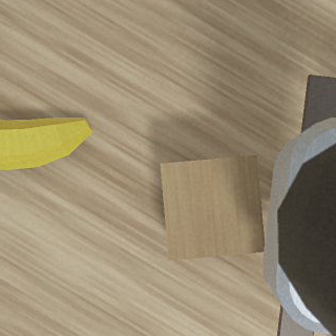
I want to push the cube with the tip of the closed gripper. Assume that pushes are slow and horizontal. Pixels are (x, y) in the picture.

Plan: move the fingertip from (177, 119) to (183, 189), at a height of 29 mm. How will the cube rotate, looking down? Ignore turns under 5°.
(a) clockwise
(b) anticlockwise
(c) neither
b

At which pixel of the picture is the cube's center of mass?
(212, 206)
